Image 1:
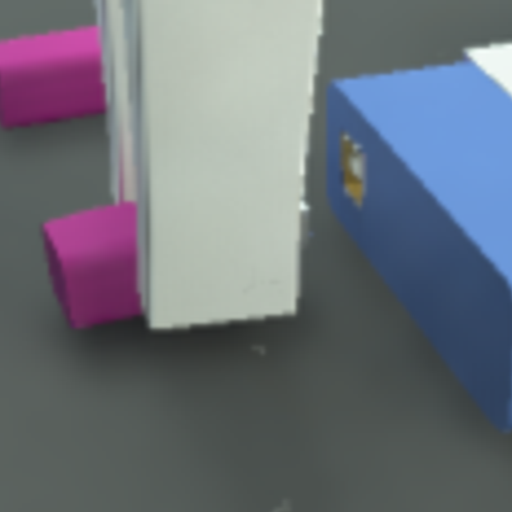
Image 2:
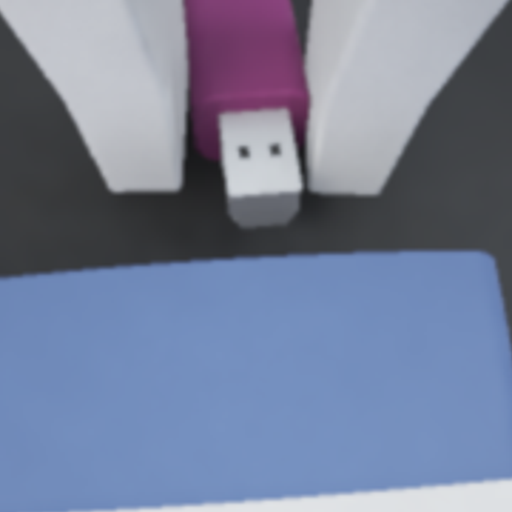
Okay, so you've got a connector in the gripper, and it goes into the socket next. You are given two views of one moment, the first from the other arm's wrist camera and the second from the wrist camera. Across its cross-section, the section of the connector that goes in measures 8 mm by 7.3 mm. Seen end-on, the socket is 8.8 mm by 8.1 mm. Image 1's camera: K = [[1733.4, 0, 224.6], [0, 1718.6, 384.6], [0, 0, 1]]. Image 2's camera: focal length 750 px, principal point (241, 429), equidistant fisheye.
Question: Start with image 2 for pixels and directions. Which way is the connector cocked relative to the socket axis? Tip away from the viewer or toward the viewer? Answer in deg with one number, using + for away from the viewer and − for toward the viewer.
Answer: -4
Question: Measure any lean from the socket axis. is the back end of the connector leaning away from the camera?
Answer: yes
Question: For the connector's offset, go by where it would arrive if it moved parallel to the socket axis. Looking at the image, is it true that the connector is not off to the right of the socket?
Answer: Yes
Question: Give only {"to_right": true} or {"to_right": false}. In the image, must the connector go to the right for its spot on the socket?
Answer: {"to_right": true}
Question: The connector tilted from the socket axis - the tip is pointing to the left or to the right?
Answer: Right
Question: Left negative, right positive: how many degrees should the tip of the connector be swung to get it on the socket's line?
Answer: -2°
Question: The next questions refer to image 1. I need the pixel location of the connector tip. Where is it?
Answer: (300, 217)
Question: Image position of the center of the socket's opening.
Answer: (352, 170)
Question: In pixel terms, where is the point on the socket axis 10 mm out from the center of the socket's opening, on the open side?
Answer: (288, 179)
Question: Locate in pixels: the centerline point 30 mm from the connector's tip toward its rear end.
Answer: (98, 266)
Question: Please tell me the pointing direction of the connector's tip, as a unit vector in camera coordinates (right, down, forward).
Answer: [0.95, -0.25, 0.21]
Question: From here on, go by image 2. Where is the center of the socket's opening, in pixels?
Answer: (369, 295)
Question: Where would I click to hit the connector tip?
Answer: (264, 210)
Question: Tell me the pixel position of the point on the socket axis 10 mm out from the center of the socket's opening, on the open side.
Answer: (357, 214)
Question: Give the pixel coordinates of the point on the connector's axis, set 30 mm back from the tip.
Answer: (237, 29)
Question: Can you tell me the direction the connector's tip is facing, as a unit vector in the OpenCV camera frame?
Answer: [0.11, 0.95, -0.28]
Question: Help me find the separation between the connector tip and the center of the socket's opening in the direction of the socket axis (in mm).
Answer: 11.5 mm
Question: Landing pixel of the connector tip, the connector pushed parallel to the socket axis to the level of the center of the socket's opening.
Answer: (274, 303)
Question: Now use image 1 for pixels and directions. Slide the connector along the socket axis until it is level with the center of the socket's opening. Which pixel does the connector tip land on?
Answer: (376, 205)
